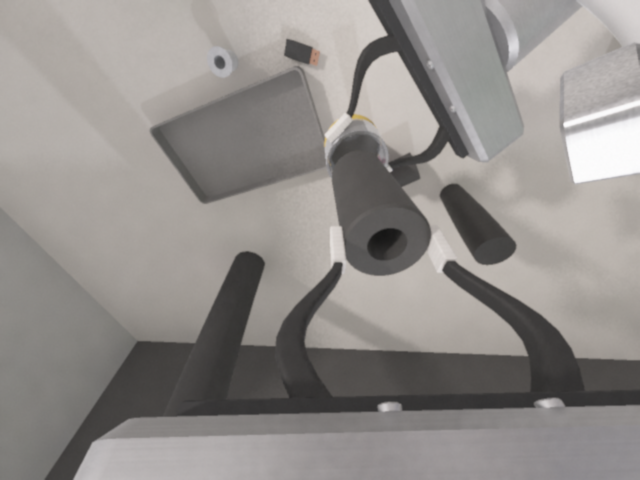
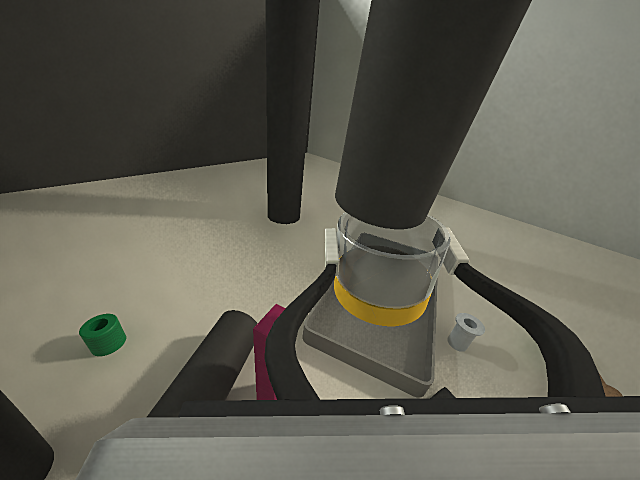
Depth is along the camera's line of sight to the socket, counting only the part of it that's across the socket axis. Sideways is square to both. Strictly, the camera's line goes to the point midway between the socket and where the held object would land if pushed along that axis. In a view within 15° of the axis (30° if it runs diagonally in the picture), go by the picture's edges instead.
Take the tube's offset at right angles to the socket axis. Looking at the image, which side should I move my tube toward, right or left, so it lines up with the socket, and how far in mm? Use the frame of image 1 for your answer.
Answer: Right, 2.7 mm
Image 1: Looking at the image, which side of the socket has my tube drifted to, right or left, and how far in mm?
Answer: Left, 2.7 mm
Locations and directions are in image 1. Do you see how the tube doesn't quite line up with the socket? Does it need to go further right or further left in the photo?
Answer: It needs to go further right.
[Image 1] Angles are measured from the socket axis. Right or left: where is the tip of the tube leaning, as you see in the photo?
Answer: left
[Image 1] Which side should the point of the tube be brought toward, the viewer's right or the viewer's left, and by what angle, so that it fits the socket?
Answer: The viewer's right, 3°
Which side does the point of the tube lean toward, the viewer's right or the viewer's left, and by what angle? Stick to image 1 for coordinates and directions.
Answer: The viewer's left, 3°
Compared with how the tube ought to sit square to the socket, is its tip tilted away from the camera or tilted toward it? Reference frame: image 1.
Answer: Away from the camera
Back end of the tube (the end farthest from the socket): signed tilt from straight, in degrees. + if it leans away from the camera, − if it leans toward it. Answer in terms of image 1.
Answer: -8°
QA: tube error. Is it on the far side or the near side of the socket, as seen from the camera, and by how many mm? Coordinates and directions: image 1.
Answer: Far side, 7.1 mm
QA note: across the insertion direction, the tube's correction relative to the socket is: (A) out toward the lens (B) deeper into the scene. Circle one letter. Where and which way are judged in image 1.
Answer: A
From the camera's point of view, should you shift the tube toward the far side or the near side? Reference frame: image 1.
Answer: The near side
